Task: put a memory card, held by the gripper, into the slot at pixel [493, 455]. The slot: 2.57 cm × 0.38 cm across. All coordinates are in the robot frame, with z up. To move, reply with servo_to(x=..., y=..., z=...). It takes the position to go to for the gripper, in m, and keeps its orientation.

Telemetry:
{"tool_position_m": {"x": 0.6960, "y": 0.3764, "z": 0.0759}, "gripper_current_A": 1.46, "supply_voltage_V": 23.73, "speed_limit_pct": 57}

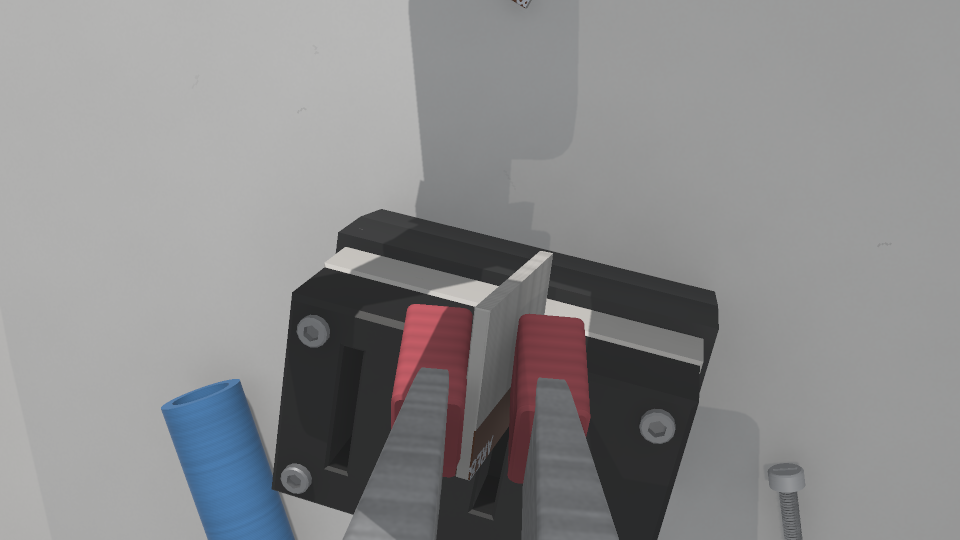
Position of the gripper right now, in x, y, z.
{"x": 0.6960, "y": 0.3764, "z": 0.0759}

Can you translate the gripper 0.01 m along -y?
servo_to(x=0.6960, y=0.3664, z=0.0759)
